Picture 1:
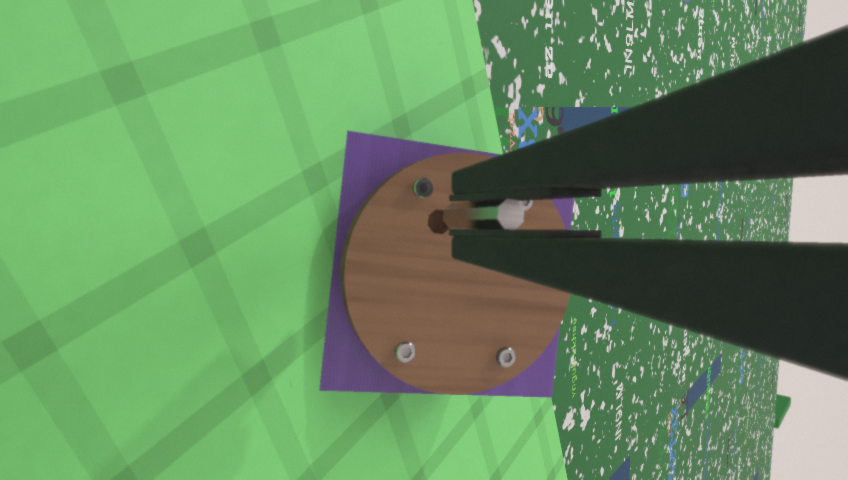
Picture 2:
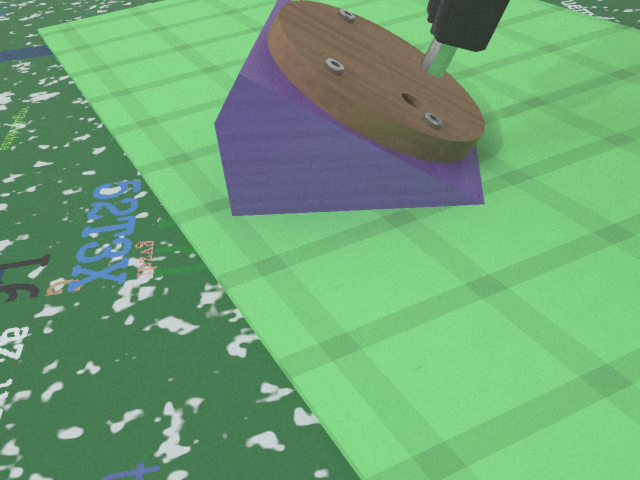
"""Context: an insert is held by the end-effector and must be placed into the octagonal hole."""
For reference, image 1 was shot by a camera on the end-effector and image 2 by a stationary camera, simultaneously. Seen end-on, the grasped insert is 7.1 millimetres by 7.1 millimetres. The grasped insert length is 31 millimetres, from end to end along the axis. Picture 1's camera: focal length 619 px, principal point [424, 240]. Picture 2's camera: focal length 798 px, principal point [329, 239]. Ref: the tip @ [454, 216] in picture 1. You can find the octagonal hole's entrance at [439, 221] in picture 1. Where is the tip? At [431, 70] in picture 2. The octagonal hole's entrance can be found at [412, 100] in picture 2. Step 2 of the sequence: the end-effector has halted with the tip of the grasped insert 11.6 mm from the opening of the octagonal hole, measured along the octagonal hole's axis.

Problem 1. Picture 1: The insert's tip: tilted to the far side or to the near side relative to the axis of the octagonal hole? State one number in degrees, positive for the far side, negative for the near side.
-6
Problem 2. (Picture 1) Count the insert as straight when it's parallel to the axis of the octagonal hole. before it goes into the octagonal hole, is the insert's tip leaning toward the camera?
yes
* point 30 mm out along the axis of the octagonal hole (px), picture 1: [476, 223]
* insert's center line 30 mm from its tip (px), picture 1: [508, 214]
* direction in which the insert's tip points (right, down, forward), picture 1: [-0.39, -0.02, 0.92]
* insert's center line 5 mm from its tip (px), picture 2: [439, 55]
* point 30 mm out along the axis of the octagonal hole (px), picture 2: [467, 14]
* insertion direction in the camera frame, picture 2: [-0.47, 0.72, 0.51]
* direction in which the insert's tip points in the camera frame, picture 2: [-0.38, 0.75, 0.55]
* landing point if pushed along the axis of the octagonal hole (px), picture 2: [410, 102]
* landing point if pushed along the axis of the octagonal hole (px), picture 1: [441, 215]
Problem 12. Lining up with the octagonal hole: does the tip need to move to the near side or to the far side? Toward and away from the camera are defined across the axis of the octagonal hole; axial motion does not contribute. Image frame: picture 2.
far side
